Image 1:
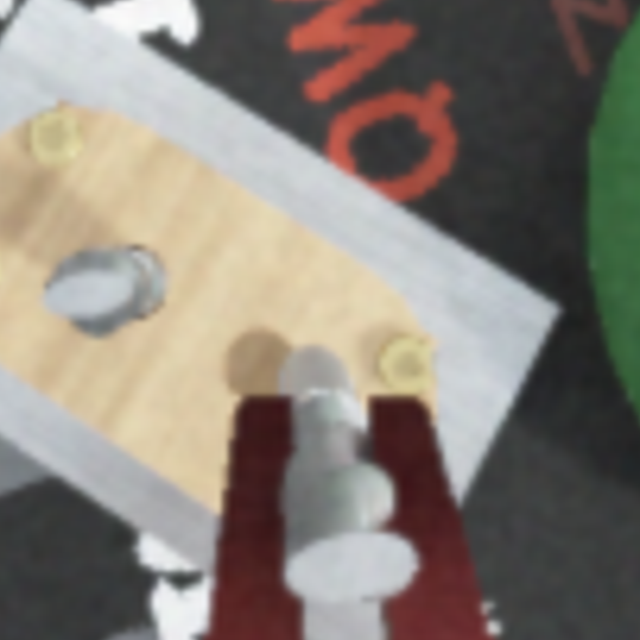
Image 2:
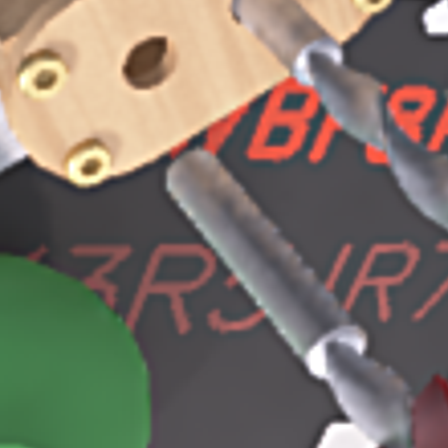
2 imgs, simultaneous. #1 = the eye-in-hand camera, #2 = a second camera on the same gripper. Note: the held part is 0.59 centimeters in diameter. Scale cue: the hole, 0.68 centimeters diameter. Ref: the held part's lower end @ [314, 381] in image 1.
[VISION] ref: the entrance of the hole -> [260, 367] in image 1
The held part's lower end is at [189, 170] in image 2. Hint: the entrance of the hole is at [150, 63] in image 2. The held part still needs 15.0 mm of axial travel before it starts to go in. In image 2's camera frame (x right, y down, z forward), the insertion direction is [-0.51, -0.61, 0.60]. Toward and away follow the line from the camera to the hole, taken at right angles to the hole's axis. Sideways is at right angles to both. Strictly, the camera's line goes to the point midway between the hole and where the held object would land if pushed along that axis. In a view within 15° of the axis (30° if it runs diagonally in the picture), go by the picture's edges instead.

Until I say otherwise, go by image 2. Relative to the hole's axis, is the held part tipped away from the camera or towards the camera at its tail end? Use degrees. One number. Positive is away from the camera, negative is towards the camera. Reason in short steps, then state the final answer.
If it were straight, the held part would be seen about 46° from end-on
It's seen about 43° from end-on
Its tail end leans 46 - 43 = 3° towards the camera, so its leading end points away from the camera
Answer: -3
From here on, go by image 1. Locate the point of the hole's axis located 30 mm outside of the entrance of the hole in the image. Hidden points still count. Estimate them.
[266, 391]
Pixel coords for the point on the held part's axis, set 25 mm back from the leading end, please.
[322, 423]
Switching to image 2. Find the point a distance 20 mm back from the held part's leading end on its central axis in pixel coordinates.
[281, 282]
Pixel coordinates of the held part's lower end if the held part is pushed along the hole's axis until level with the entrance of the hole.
[127, 93]
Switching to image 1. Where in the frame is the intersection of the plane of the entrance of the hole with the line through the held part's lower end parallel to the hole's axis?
[307, 370]
